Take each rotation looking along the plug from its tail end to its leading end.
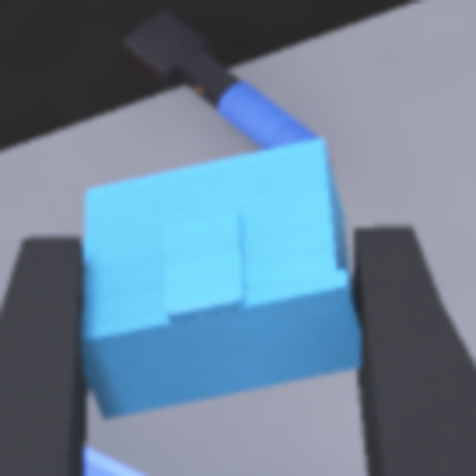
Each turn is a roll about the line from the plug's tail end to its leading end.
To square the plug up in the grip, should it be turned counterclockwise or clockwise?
Clockwise
